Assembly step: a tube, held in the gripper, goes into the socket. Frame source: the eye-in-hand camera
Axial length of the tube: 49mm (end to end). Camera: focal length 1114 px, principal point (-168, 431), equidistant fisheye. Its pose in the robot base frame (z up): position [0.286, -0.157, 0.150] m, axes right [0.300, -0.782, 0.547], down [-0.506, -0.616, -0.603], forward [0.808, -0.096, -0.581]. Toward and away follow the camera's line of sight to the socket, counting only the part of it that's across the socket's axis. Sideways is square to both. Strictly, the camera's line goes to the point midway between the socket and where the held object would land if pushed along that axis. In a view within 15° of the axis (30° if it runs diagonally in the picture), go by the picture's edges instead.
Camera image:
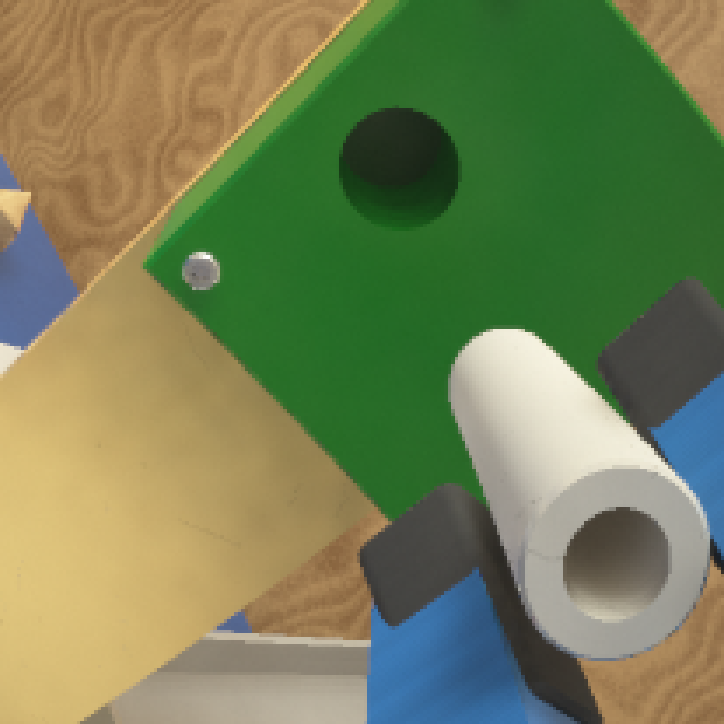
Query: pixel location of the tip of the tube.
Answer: (505, 388)

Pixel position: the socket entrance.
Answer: (399, 169)

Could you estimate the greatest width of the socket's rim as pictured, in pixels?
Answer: 124 px

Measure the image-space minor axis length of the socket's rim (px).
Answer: 119 px

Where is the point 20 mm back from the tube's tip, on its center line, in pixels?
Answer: (538, 437)

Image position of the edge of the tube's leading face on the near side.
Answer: (488, 331)

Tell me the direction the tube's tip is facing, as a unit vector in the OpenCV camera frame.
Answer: [0.44, -0.22, 0.87]

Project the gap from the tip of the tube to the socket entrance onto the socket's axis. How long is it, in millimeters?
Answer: Can't tell exactly when looking along the axis: probably 24 to 38 mm. A look from the side would settle it.

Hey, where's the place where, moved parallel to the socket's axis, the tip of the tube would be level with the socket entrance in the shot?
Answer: (474, 295)

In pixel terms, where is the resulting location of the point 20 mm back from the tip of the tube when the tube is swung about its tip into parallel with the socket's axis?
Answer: (535, 484)

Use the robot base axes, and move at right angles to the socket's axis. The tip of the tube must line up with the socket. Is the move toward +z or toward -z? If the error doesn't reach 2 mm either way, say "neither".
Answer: +z

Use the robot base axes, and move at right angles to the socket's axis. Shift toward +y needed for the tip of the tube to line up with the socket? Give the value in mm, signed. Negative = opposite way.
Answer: 17

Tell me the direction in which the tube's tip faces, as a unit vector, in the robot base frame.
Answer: [0.95, -0.29, -0.13]

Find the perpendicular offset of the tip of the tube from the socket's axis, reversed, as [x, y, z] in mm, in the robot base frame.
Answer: [2.6, 17.0, 3.6]

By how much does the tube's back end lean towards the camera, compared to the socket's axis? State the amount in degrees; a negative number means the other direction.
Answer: 11

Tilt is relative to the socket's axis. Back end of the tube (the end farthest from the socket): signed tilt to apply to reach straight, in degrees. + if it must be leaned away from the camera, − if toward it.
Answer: 11°

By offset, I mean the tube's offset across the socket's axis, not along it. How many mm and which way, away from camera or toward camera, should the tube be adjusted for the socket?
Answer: 17 mm toward the camera.

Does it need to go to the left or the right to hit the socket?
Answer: left

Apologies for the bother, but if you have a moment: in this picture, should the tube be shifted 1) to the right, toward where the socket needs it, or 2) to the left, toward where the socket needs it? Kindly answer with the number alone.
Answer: 2

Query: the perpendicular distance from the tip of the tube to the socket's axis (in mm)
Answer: 18 mm
